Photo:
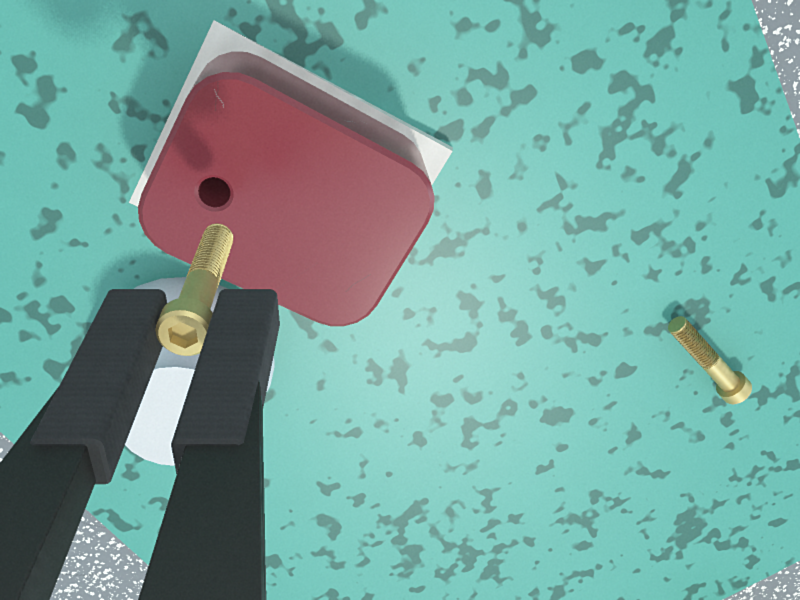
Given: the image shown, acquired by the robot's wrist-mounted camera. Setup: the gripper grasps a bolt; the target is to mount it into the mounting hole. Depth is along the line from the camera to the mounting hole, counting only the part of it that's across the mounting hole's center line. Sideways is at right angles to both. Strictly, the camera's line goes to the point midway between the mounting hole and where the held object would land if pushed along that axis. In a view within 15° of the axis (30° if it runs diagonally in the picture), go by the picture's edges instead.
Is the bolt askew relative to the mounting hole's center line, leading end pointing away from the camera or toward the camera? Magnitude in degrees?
Toward, 8°

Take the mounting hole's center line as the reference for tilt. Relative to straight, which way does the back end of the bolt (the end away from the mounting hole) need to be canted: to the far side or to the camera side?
Camera side

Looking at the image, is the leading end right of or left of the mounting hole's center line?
Right

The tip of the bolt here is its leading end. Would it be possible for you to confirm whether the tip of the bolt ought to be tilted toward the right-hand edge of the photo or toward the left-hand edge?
It ought to be tilted toward the left-hand edge.

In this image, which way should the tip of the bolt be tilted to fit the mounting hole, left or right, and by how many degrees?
Left, 2 degrees

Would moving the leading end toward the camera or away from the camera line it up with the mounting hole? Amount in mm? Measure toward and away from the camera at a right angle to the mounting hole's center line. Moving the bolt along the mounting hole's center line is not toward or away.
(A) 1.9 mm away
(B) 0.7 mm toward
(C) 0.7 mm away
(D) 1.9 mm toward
D

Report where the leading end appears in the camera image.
(218, 236)

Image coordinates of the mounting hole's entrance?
(214, 193)

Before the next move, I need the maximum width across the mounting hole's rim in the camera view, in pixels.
33 px

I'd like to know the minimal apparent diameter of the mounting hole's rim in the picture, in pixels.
30 px

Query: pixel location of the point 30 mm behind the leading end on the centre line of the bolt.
(188, 321)

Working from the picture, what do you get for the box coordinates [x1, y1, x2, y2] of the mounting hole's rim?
[197, 178, 230, 208]

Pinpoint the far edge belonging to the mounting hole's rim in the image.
(209, 207)

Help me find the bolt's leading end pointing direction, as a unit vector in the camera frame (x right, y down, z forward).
[0.00, -0.55, 0.84]

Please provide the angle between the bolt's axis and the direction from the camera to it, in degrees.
31°

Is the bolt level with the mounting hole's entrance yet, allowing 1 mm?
No

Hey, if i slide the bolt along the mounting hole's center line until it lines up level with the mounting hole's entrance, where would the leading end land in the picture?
(226, 206)

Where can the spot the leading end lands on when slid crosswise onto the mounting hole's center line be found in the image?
(204, 222)

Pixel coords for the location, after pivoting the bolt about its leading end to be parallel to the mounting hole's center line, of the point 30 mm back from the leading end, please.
(200, 303)
